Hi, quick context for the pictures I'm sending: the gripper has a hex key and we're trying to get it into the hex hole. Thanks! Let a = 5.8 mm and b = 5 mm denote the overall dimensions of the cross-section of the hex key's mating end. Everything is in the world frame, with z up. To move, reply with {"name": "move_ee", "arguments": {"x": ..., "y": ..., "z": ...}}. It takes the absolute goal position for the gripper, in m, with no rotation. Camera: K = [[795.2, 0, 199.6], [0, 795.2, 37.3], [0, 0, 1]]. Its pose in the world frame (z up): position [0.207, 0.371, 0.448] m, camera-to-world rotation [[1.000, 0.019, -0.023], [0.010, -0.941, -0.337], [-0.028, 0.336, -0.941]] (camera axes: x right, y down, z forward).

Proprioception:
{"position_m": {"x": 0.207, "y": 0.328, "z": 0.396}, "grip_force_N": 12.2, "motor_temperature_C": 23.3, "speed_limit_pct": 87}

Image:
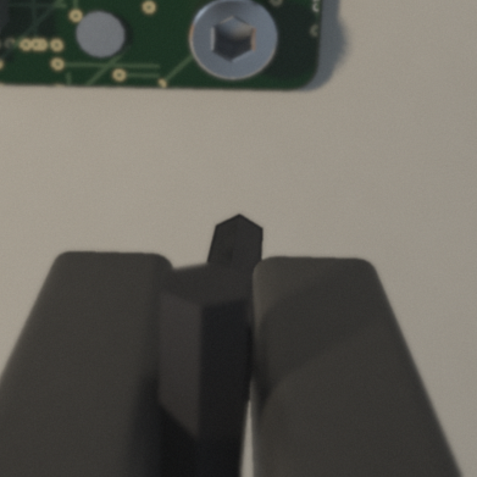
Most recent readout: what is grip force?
12.2 N

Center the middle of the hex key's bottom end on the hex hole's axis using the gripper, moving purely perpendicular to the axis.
{"name": "move_ee", "arguments": {"x": 0.207, "y": 0.336, "z": 0.396}}

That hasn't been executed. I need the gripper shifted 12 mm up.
{"name": "move_ee", "arguments": {"x": 0.207, "y": 0.328, "z": 0.408}}
